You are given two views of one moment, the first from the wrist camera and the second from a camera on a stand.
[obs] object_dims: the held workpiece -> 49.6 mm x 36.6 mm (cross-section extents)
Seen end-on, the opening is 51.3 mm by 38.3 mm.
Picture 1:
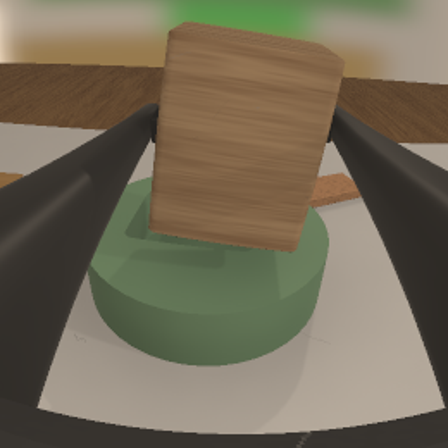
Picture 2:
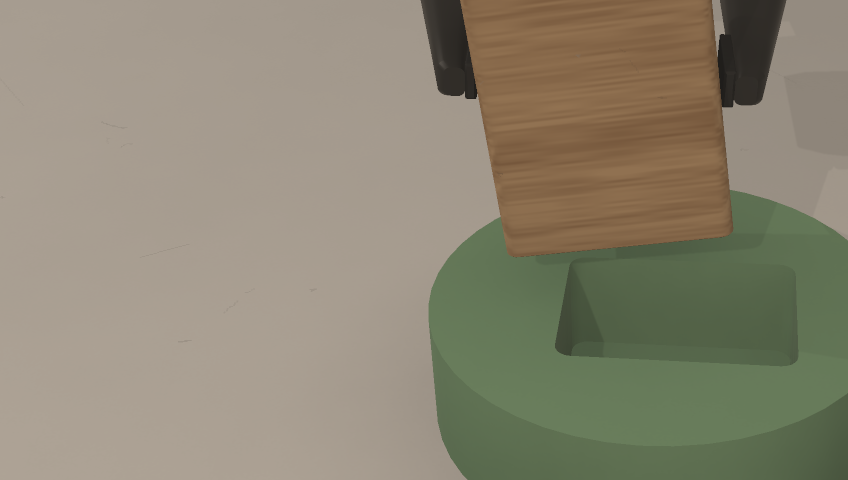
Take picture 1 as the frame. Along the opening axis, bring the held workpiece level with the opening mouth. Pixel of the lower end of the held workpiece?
(223, 247)

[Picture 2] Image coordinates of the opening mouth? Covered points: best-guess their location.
(678, 308)

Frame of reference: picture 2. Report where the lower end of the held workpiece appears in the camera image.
(618, 204)

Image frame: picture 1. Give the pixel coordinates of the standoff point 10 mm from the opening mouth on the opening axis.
(194, 198)

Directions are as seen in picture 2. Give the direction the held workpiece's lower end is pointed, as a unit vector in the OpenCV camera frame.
[0.18, 0.84, 0.52]

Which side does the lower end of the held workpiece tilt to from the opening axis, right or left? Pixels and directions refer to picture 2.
Right

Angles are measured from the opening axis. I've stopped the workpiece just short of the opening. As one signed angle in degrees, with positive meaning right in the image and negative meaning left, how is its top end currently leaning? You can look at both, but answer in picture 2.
-6°

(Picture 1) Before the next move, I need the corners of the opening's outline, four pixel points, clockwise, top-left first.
(149, 191), (257, 202), (252, 252), (122, 236)

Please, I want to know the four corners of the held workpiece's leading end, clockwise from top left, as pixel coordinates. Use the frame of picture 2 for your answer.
(515, 175), (724, 153), (734, 236), (506, 259)

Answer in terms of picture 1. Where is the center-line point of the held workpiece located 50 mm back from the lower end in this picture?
(248, 80)

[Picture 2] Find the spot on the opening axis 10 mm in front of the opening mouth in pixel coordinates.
(678, 271)

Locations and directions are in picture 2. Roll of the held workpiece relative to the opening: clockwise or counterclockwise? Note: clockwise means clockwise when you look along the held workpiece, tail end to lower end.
Counterclockwise

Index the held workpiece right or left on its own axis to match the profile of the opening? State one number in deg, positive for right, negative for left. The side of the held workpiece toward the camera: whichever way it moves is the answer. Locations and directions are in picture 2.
-4

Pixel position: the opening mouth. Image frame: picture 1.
(194, 218)

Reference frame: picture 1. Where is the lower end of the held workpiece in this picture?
(224, 214)

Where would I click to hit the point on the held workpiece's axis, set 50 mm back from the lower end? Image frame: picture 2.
(590, 3)

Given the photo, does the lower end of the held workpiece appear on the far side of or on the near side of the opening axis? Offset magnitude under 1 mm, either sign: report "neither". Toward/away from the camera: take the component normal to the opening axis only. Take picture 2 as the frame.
Far side

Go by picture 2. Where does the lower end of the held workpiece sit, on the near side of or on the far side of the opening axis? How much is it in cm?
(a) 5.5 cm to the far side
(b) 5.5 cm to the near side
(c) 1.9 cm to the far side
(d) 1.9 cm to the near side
c

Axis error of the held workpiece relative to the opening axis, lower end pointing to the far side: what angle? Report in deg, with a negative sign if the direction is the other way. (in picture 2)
0

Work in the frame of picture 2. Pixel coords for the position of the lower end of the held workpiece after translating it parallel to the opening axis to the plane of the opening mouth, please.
(619, 260)

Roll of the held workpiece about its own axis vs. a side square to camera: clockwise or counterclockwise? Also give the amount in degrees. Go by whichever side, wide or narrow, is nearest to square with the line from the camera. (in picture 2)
Clockwise, 4°

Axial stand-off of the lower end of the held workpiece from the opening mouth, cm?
1.5 cm
